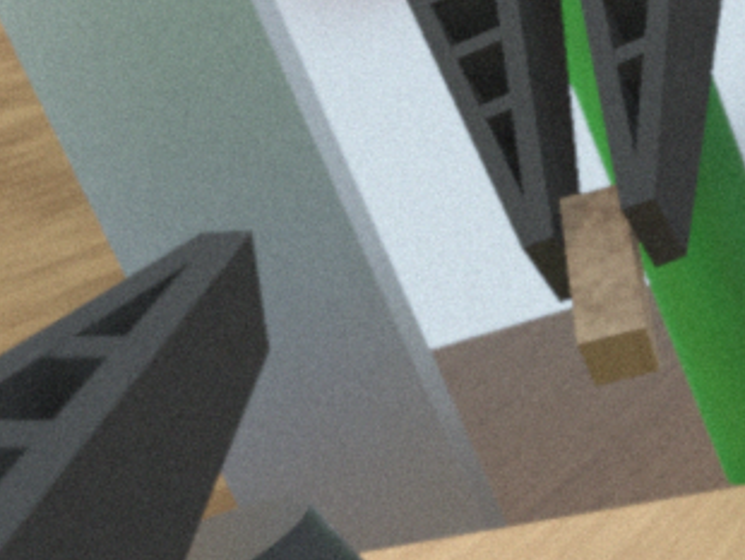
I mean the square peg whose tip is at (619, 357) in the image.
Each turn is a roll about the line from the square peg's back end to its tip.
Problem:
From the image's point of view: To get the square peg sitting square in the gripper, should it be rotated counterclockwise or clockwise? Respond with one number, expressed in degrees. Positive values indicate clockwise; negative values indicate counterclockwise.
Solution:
-8.4
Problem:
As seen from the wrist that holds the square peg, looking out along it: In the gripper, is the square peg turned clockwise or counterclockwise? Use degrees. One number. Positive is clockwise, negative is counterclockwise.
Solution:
-8.4
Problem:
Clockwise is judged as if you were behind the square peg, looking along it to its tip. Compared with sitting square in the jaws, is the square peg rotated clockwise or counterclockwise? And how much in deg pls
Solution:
counterclockwise, 8.4 degrees
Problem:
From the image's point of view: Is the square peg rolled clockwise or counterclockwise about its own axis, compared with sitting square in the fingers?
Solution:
clockwise
